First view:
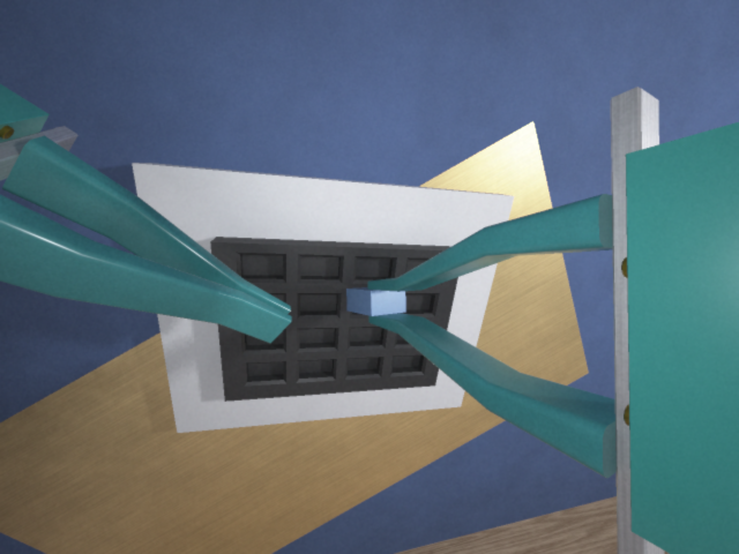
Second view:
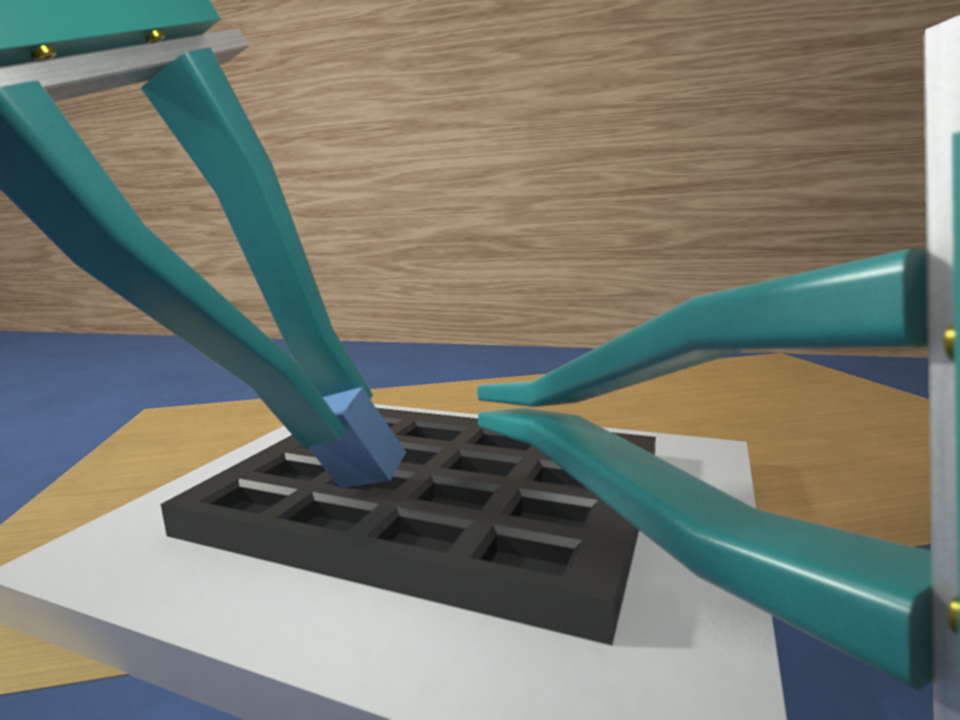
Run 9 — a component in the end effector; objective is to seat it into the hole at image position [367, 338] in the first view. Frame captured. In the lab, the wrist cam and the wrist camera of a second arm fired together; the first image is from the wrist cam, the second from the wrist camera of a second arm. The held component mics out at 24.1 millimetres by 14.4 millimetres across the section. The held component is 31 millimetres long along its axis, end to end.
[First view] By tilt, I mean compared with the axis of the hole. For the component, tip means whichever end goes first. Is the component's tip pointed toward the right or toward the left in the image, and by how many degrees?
Toward the left, 24°
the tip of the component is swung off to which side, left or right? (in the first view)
left
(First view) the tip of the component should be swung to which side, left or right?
right
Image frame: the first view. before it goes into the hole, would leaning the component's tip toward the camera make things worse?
no
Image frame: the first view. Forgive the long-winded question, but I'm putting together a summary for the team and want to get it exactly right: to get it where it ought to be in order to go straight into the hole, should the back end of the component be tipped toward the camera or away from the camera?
Away
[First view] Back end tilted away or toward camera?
toward
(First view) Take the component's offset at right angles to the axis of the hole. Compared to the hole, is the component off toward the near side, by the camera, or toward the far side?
Toward the near side, 37.3 mm.
